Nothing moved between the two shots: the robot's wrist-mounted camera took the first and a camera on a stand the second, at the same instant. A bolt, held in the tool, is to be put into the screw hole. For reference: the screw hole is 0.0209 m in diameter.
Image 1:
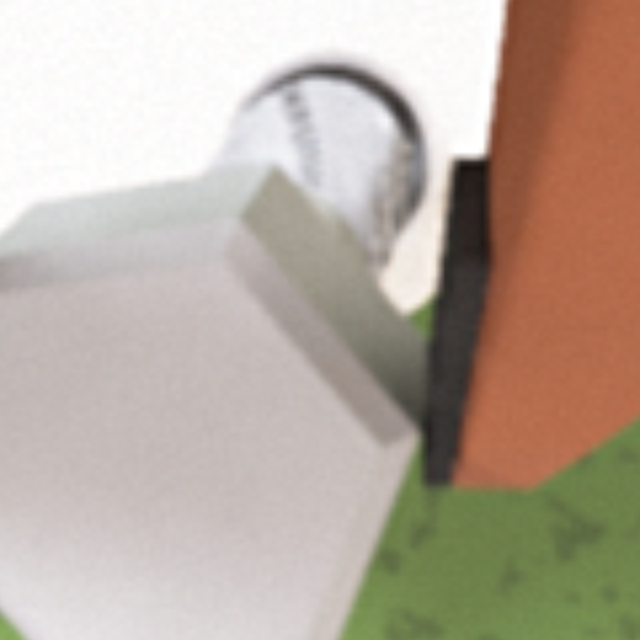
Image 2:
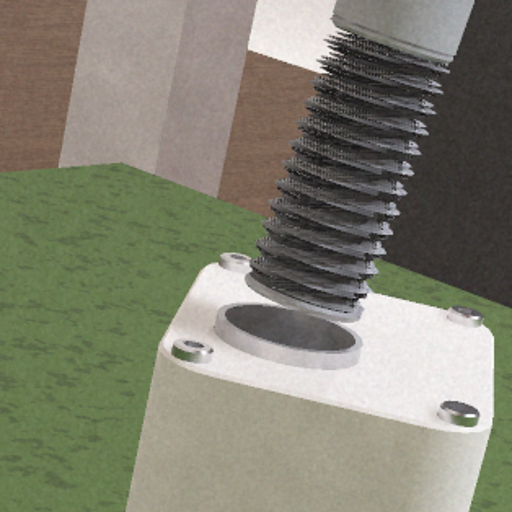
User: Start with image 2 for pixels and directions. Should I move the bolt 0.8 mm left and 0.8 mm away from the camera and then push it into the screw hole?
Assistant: No. That move goes the wrong way. Swing the bolt's back end 6 deg left and 5 deg towards the camera, pivoting on its tip. Move the bolt 0.8 mm left and 0.8 mm towards the camera. Then guide it straight in.
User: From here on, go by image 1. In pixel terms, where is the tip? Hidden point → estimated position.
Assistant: (319, 176)
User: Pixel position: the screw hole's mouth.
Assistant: (330, 166)
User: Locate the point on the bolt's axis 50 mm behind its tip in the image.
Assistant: (242, 311)
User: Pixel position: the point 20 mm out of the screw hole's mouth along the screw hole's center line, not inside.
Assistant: (332, 217)
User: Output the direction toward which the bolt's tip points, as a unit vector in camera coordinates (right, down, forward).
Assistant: [0.13, -0.46, 0.88]
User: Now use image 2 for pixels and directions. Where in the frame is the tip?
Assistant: (301, 301)
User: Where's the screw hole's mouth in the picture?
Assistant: (290, 327)
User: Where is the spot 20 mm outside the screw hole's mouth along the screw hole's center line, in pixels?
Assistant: (318, 202)
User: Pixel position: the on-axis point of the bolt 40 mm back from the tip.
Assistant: (388, 49)
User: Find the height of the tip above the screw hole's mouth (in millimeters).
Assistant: 4.2 mm
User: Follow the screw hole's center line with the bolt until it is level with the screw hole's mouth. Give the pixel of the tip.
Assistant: (295, 327)
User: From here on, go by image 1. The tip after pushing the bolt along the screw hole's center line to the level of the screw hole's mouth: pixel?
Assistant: (319, 166)
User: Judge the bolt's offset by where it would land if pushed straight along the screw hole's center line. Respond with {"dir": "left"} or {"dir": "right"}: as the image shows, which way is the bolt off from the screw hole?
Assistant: {"dir": "left"}
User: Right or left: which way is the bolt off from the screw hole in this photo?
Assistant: It's off to the left.
